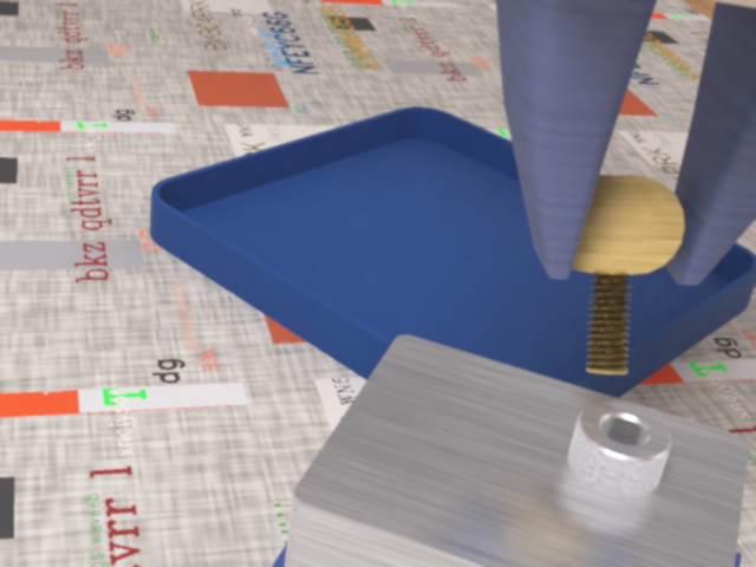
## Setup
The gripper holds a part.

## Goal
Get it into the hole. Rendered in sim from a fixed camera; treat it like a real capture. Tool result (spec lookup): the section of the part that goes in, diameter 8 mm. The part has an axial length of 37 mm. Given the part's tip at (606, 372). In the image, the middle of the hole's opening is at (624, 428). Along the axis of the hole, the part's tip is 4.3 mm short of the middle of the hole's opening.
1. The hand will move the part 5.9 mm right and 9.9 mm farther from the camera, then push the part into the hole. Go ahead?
No. That move goes the wrong way. Tilt the part's top 13.1° right and 25.6° closer to the camera, pivoting on its tip. Move the part 5.9 mm right and 9.9 mm closer to the camera. Then guide it straight in.

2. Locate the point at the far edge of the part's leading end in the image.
(609, 370)

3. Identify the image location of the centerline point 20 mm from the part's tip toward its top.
(611, 265)

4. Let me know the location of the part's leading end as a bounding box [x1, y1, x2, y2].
[586, 369, 627, 374]

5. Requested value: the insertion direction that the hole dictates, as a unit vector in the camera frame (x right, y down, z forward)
[-0.13, 0.85, 0.50]

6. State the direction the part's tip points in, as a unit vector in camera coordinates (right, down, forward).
[-0.04, 1.00, 0.04]

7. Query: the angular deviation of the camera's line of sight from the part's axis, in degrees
83.9

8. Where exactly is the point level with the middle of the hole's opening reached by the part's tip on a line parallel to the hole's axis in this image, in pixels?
(601, 390)
